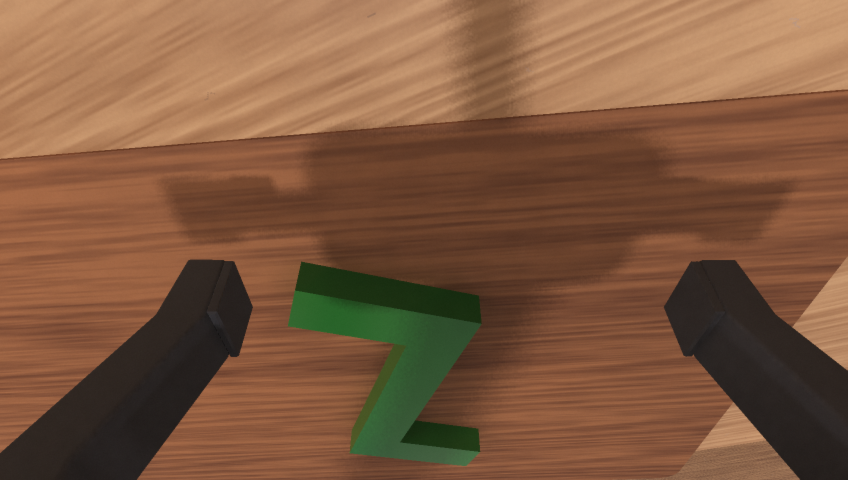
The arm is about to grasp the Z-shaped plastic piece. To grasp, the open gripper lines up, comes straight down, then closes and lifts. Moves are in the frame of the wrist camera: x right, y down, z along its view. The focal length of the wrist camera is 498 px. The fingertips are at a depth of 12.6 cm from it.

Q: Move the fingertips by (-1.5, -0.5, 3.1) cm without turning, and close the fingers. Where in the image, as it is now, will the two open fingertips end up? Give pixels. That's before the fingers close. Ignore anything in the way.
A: (232, 258) and (578, 258)

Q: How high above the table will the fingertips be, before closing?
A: 0.9 cm

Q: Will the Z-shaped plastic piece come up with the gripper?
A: No.
